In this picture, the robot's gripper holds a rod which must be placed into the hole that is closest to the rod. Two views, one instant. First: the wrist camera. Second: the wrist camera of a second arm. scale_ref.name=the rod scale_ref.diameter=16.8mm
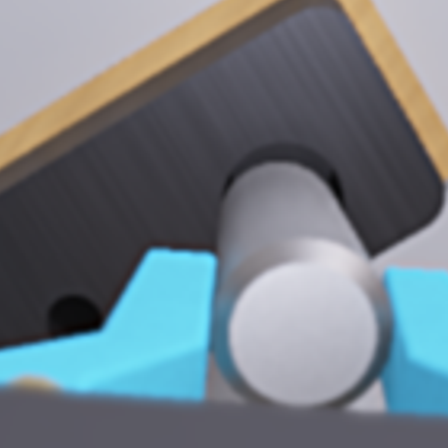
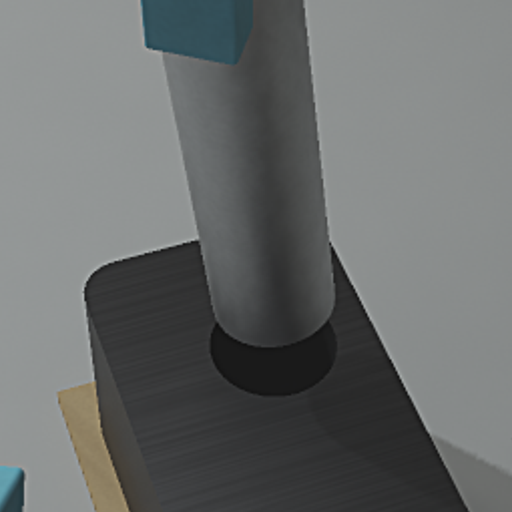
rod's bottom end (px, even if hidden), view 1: (278, 219)
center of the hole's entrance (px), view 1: (283, 201)
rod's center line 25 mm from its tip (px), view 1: (284, 248)
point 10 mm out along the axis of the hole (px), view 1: (284, 219)
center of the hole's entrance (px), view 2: (273, 344)
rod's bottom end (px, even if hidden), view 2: (275, 308)
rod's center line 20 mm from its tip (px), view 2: (259, 206)
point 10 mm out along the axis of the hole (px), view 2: (274, 300)
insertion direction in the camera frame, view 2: [0.00, 0.61, 0.80]
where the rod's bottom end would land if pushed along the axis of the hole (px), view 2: (273, 349)
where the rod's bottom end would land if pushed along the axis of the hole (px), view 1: (278, 203)
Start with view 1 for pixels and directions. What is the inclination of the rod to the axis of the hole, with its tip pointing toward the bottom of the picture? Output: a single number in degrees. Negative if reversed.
+7
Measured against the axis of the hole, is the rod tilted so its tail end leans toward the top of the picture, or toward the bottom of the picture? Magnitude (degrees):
7 degrees up
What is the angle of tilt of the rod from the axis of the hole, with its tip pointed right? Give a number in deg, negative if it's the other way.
-1
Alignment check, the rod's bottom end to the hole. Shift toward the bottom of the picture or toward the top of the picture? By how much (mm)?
0.2 mm up
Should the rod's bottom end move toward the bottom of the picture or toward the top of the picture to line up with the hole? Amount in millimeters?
0.2 mm up
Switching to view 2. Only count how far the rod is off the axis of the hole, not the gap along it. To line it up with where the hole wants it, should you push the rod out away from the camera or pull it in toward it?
Push out
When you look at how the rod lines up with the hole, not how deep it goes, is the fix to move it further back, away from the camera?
Yes
